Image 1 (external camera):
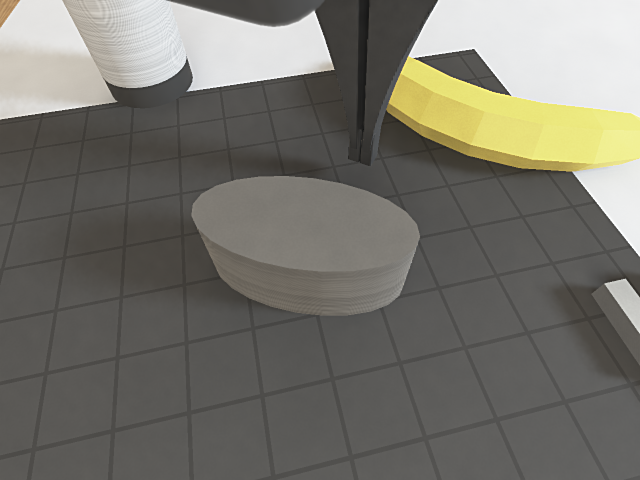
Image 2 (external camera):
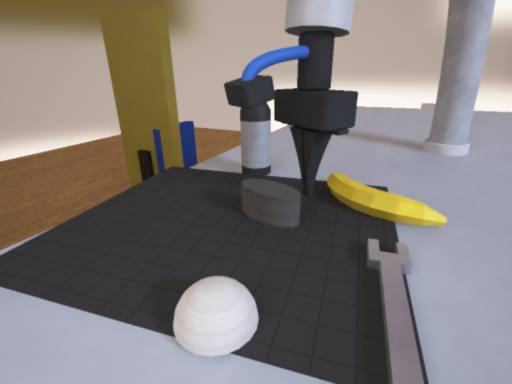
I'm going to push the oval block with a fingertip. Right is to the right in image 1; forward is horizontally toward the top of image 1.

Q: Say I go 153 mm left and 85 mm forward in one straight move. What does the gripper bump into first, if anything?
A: The bottle
